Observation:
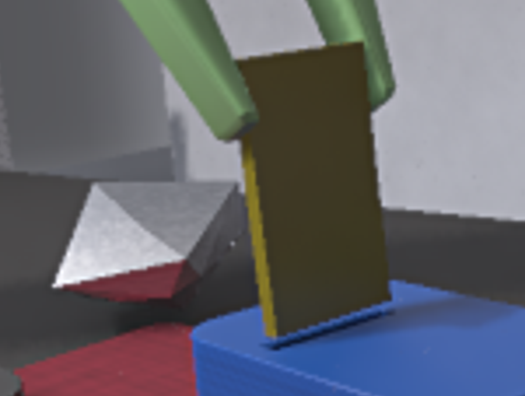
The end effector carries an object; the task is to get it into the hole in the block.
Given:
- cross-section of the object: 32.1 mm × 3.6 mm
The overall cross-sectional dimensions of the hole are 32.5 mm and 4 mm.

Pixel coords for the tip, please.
(330, 318)
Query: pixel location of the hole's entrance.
(330, 328)
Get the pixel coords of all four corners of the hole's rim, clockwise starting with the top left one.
(263, 345), (381, 308), (394, 311), (275, 349)
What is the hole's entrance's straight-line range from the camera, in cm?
24.4 cm
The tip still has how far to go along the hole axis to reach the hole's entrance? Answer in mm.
2.2 mm
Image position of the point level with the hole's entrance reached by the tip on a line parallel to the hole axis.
(331, 328)
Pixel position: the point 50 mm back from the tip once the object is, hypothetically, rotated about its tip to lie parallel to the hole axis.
(313, 72)
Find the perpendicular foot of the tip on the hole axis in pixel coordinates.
(330, 318)
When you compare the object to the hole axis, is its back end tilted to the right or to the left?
Left
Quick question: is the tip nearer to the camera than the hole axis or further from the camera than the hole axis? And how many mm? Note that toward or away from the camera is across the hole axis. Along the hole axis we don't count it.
Hard to tell from this view: probably between 6.0 mm nearer and 5.0 mm further. A closer look or another angle would help.
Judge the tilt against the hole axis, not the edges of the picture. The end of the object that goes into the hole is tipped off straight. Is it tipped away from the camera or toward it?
toward
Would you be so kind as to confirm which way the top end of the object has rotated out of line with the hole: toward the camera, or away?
Away
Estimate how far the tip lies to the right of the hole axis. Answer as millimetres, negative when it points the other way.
0.1
